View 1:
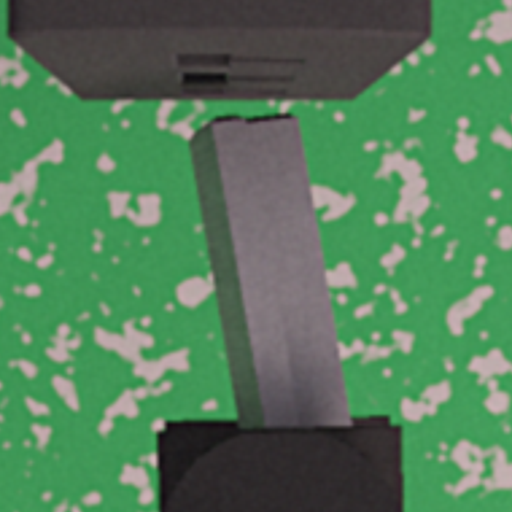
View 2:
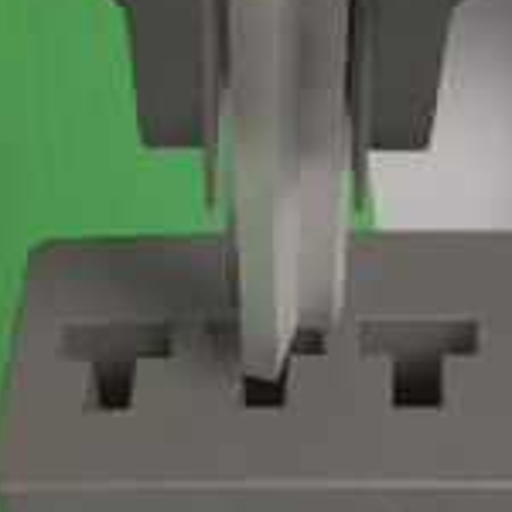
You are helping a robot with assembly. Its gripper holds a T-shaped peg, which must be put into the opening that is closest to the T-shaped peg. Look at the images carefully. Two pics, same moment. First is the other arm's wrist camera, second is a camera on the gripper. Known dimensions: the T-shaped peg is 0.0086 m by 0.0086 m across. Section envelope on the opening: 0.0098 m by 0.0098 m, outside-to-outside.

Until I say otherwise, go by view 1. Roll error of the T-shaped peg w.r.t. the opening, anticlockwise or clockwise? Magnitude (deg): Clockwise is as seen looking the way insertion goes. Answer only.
Clockwise, 15°
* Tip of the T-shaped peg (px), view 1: (245, 118)
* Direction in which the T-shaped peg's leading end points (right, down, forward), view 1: [-0.17, -0.98, -0.13]
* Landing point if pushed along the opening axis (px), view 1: (245, 77)
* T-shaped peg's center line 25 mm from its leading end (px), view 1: (295, 402)
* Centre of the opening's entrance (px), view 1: (235, 78)
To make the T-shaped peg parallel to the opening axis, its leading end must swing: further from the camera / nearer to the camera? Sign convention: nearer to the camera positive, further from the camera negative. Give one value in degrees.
4
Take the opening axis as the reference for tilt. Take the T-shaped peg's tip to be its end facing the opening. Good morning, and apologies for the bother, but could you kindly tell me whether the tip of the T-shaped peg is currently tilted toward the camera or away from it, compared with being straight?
Away
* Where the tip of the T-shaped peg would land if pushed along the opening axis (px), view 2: (278, 368)
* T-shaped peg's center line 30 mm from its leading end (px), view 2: (274, 90)
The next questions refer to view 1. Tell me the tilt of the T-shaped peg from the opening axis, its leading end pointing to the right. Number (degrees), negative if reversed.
-10
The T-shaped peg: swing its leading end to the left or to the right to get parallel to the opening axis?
Right
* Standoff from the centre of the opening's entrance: 3.6 mm
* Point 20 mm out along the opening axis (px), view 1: (235, 305)
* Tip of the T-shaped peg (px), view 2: (275, 338)
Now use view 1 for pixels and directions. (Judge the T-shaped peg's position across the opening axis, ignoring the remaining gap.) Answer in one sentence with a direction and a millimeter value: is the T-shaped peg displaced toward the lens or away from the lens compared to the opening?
It is displaced 1.3 mm toward the lens.
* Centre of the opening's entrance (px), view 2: (262, 361)
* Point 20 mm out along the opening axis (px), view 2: (243, 179)
